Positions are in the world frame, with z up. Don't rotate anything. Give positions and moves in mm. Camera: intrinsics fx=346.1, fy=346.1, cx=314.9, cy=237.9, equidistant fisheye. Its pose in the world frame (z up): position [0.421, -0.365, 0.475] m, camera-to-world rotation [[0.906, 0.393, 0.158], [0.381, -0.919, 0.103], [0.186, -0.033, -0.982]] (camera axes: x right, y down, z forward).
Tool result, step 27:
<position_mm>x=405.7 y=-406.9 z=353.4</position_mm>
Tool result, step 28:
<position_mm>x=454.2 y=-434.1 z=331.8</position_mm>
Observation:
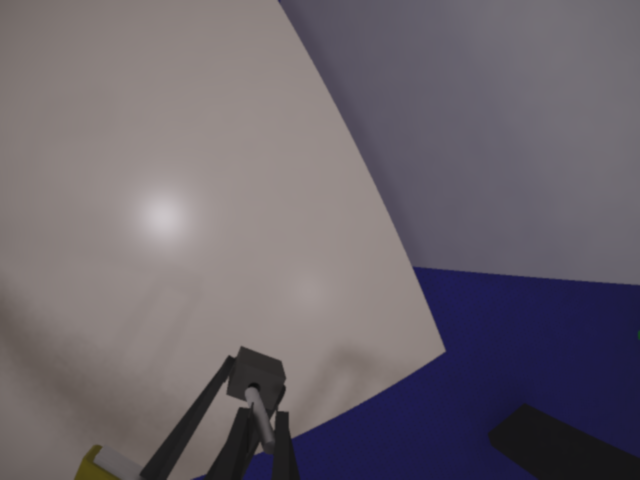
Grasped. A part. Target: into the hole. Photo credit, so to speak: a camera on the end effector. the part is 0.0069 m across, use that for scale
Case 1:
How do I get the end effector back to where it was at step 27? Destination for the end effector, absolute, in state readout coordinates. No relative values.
x=405.7 y=-406.9 z=353.4
